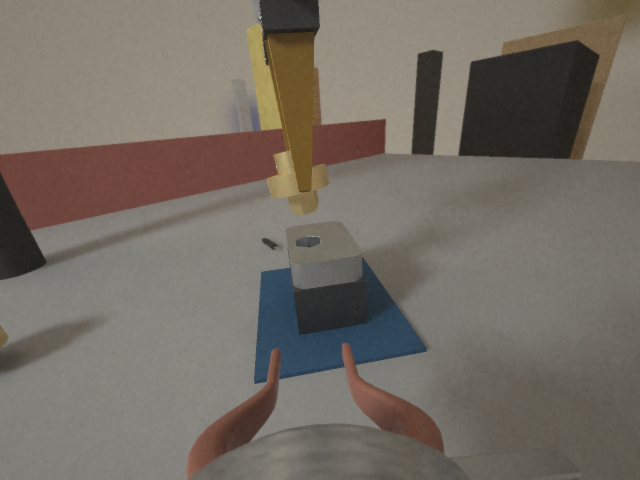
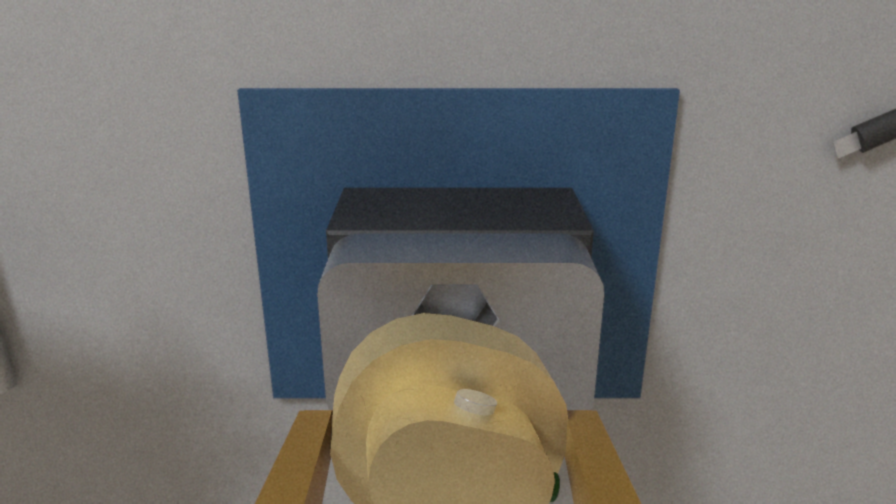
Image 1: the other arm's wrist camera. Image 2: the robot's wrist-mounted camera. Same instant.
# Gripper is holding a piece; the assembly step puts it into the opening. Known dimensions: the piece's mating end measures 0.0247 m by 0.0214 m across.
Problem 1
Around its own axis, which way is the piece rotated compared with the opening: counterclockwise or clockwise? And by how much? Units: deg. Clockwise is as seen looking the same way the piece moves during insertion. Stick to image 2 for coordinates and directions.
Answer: Clockwise, 18 deg
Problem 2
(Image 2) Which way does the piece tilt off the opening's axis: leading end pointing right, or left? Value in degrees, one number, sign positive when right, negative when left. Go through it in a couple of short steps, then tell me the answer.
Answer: Leading end at [434, 374]
30 mm back along its center line: [450, 434]
If it were straight, that would be at [432, 450]
The difference has a component of 17.7 px right
At about 4.56 px/mm, that's 17.7 / 4.56 = 3.9 mm
Its rear end leans asin(3.9 / 30) = 7° that way, so its leading end points left
Final answer: -7
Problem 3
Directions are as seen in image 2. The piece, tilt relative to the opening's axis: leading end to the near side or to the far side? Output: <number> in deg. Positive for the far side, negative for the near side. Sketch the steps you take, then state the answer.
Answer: Leading end at [434, 374]
30 mm back along its center line: [450, 434]
If it were straight, that would be at [432, 450]
The difference has a component of 15.0 px to the near side
At about 3.7 px/mm, that's 15.0 / 3.7 = 4.1 mm
Its rear end leans asin(4.1 / 30) = 8° that way, so its leading end points to the far side
Final answer: 8
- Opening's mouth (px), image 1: [308, 241]
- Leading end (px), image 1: [306, 211]
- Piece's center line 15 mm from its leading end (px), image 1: [302, 193]
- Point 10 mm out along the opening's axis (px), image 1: [307, 230]
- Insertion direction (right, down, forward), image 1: [0.08, 0.91, 0.41]
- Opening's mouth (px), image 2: [454, 319]
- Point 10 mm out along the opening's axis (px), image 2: [454, 336]
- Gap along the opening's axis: 28.5 mm
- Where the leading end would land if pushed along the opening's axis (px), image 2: [436, 321]
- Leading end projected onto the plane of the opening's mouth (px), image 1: [309, 243]
